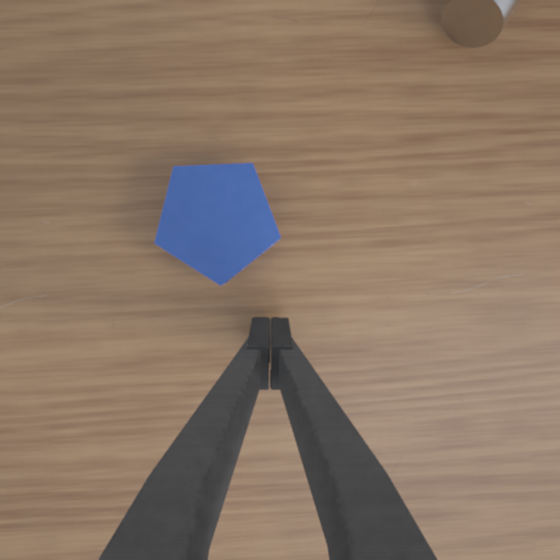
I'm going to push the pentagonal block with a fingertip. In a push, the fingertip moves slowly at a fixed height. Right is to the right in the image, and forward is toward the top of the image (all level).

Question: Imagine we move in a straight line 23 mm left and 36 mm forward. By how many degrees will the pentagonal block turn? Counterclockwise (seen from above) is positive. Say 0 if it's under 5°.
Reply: -30
